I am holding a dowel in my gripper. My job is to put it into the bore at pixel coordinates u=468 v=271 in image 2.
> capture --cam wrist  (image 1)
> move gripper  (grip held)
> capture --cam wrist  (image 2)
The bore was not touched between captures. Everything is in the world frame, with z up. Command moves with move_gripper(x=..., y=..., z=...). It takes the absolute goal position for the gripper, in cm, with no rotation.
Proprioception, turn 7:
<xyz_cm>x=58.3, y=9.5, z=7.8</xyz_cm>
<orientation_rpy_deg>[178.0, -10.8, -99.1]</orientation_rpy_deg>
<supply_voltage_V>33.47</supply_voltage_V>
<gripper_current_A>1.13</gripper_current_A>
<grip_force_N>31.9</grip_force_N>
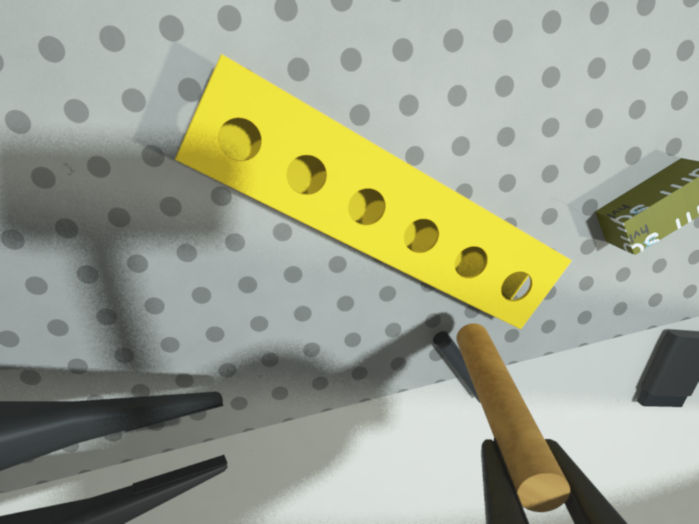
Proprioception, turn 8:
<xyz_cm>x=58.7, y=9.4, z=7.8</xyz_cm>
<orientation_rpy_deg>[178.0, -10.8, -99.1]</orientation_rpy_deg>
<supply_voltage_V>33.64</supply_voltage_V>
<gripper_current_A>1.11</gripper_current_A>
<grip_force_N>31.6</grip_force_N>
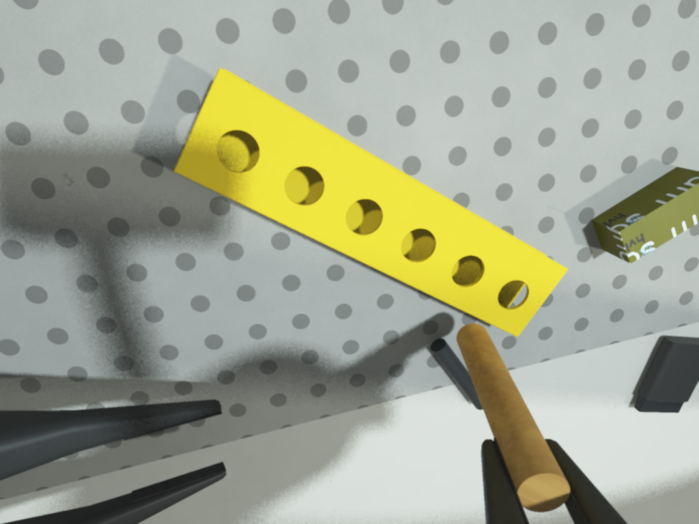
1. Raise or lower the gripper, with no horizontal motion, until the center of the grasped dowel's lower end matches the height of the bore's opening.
move_gripper(x=58.7, y=9.4, z=7.5)
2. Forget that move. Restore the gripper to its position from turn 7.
move_gripper(x=58.3, y=9.5, z=7.8)
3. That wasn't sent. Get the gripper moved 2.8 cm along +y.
move_gripper(x=58.7, y=12.2, z=7.8)
